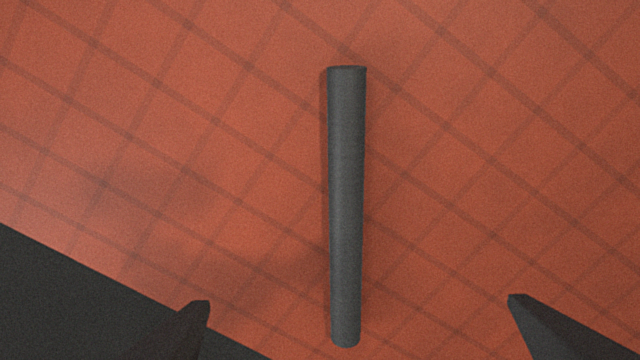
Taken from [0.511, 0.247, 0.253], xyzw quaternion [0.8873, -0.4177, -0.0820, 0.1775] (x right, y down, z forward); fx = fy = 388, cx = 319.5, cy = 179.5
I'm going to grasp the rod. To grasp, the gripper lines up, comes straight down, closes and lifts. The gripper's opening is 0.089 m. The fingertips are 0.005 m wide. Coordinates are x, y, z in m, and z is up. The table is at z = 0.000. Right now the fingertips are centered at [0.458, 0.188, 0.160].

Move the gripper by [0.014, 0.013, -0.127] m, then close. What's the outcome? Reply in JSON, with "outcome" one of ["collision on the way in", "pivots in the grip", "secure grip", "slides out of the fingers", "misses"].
{"outcome": "misses"}

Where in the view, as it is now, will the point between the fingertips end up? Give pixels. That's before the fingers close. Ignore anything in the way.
[337, 129]

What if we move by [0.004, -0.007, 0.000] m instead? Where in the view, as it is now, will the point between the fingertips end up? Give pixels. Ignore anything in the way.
[385, 305]
